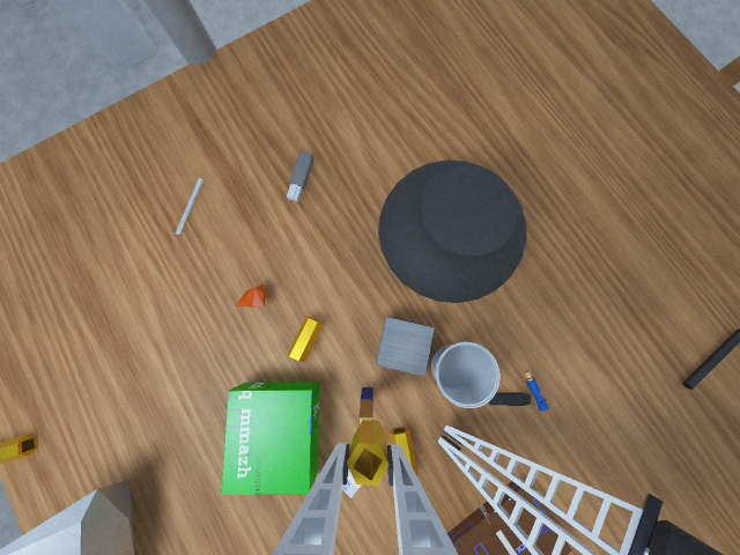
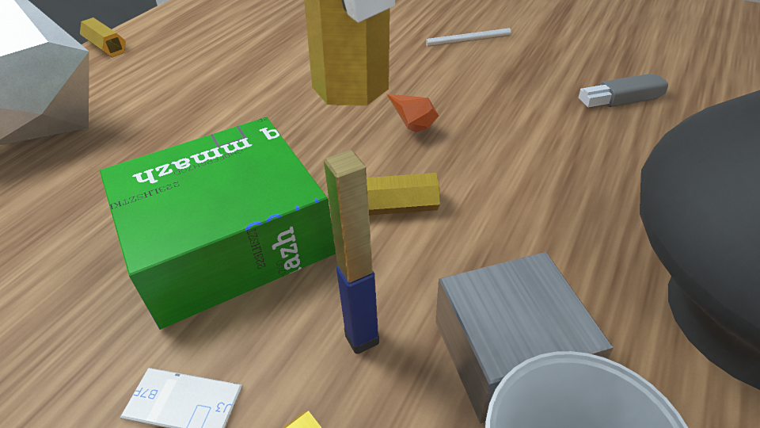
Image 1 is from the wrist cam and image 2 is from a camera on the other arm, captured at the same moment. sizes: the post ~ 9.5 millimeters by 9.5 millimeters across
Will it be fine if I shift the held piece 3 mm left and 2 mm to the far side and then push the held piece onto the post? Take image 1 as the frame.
Not yet. Swing the held piece's back end 3 degrees to the far side, pivoting on its leading end. Roll it 31 degrees counterclockwise, as seen from its back end. Then make that move, and push it straight on.
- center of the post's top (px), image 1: [365, 425]
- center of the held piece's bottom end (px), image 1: [370, 435]
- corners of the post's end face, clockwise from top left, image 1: [359, 418], [371, 418], [371, 431], [359, 431]
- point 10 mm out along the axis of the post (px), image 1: [365, 430]
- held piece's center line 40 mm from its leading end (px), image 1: [367, 464]
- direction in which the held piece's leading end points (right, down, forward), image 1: [0.03, 0.21, 0.98]
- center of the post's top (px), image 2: [344, 161]
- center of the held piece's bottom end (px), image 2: [350, 89]
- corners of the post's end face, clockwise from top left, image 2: [325, 158], [350, 149], [363, 164], [337, 173]
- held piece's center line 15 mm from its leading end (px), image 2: [348, 30]
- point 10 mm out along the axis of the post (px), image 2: [341, 132]
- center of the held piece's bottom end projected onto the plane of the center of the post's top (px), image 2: [356, 165]
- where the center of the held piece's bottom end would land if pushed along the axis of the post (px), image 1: [370, 421]

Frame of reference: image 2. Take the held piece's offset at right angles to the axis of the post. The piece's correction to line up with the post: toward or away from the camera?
Away

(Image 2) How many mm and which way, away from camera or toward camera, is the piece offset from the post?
2 mm toward the camera.
